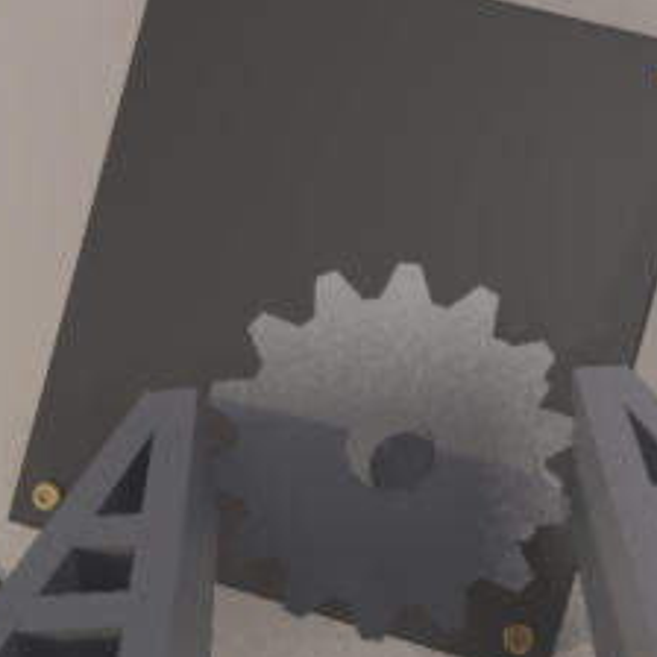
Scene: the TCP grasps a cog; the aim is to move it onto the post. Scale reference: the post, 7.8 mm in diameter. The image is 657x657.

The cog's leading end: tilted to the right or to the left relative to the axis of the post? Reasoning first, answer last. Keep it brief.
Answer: Leading end at (388, 448)
10 mm back along its center line: (391, 453)
If it were straight, that would be at (375, 453)
The difference has a component of 15.1 px to the right
At about 11.1 px/mm, that's 15.1 / 11.1 = 1.4 mm
Its back end leans asin(1.4 / 10) = 8° that way, so its leading end points to the left
So: left
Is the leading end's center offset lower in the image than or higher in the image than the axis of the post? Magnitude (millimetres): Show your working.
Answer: Leading end at (388, 448), post at (406, 470)
Gap along the axis ≈ 8.9 mm
Pushed straight on, it lands at (398, 444)
Its miss has a component of 25.6 px toward the top of the picture
Scale that way ≈ 9.66 px/mm
Offset = 25.6 / 9.66 = 2.7 mm
So: higher, 2.7 mm
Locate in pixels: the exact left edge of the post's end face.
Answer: (368, 469)
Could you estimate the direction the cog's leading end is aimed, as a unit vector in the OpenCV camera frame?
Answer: [-0.01, 0.01, 1.00]
